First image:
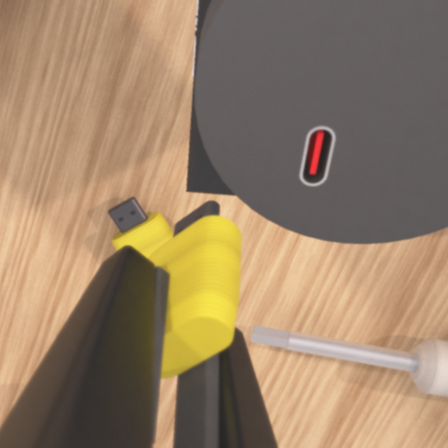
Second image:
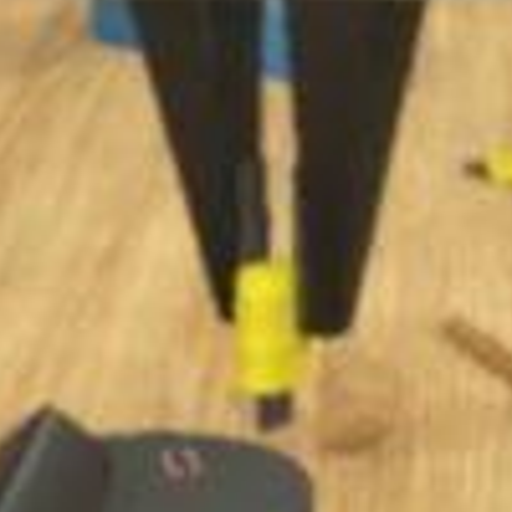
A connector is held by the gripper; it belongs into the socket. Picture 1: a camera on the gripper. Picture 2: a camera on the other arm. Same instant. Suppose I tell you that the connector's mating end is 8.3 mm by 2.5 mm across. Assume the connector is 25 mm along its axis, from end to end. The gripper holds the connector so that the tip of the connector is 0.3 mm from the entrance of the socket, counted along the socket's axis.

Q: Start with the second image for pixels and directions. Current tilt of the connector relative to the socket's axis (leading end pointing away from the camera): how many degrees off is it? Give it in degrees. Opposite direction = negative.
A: -1
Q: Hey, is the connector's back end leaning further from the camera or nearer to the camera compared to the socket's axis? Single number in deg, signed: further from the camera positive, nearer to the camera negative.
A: 1
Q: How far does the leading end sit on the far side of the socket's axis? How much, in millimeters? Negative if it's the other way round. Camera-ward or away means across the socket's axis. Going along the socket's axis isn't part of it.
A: 13.5
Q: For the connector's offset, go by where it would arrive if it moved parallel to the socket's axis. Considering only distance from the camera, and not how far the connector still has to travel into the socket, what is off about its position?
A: It is too far from the camera
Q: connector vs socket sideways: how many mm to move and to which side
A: 14.1 mm, left
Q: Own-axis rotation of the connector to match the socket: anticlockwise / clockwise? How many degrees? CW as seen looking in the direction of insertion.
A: 43° anticlockwise
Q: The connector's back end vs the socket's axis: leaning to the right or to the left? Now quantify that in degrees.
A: 1° right
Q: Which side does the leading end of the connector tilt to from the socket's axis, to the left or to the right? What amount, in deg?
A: 1° left
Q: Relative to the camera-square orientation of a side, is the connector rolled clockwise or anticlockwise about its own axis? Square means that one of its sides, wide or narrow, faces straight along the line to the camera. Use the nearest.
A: clockwise
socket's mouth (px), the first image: [317, 157]
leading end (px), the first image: [197, 216]
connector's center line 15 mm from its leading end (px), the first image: [188, 289]
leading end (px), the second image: [275, 426]
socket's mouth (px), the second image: [181, 462]
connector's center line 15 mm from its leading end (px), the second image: [275, 331]
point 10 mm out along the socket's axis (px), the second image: [178, 395]
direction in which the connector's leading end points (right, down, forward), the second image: [-0.01, 0.96, 0.29]
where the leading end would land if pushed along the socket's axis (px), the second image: [275, 428]
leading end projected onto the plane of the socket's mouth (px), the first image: [197, 215]
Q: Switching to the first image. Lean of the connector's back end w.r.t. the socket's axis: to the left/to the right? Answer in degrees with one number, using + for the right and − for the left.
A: -1
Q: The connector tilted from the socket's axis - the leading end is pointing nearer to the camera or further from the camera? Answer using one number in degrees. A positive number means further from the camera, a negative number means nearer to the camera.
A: -1
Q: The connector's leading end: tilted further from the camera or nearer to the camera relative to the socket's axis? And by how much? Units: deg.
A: 1° nearer
